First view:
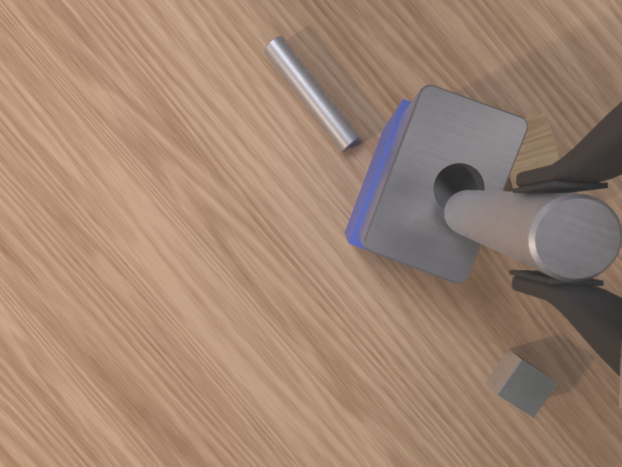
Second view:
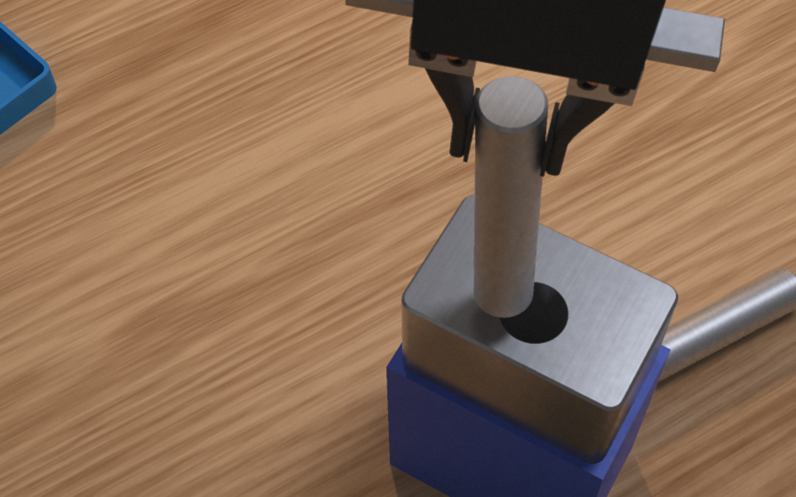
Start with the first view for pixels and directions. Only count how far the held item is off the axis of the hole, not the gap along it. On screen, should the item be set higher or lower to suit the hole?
higher

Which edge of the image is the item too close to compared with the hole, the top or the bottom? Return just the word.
bottom

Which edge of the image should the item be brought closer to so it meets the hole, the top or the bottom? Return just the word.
top

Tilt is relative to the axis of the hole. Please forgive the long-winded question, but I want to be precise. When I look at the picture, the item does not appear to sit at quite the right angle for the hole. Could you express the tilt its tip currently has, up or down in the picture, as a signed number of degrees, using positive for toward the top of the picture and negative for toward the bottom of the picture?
+2.3°

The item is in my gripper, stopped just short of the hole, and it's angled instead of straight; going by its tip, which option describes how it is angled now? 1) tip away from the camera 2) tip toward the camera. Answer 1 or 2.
1

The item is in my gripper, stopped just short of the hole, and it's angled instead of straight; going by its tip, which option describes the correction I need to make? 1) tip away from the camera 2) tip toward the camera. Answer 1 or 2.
2

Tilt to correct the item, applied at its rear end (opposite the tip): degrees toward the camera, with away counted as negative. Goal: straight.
-3.3°
